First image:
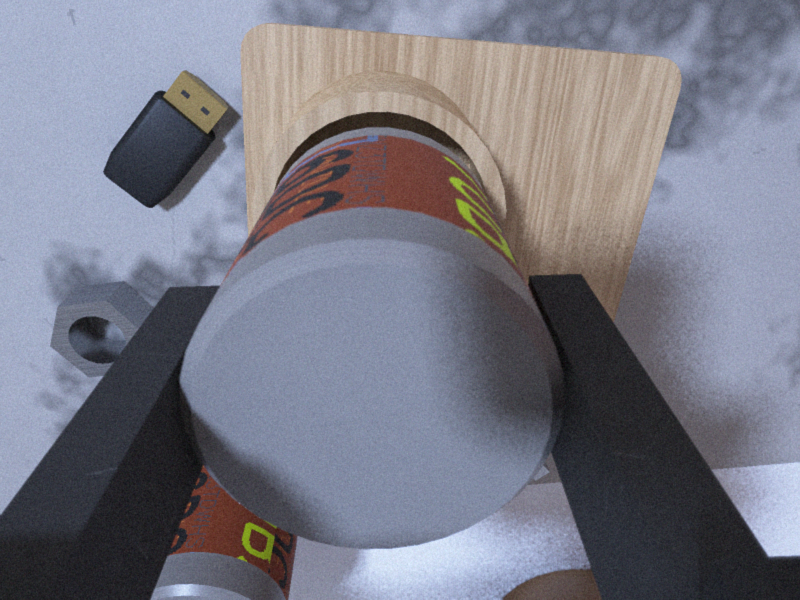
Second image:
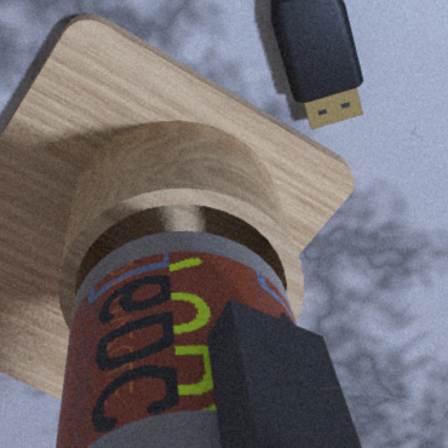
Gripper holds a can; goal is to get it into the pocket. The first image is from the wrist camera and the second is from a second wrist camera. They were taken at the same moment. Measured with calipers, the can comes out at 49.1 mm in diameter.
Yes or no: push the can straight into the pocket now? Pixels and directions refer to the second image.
Yes. It's lined up and straight, so push it straight in.
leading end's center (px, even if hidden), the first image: (380, 239)
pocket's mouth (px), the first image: (380, 223)
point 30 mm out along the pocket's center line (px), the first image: (381, 280)
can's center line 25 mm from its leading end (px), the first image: (378, 291)
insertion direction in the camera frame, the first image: [-0.03, -0.47, 0.88]
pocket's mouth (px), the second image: (180, 294)
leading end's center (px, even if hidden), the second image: (180, 318)
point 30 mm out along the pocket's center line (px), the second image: (188, 393)
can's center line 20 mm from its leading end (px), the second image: (186, 385)
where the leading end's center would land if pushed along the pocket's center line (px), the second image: (178, 293)
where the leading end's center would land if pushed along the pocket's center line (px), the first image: (380, 225)
